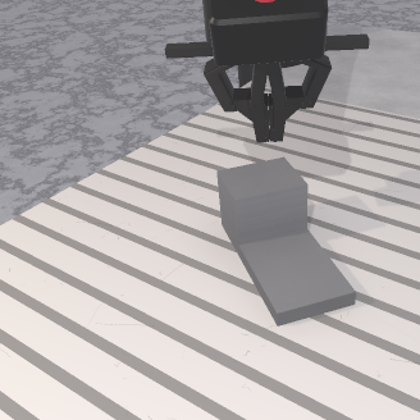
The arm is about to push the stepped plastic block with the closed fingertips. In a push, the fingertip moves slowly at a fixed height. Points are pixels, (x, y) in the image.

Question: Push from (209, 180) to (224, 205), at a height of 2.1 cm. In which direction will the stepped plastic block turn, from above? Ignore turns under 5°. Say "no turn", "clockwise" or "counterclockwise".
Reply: counterclockwise
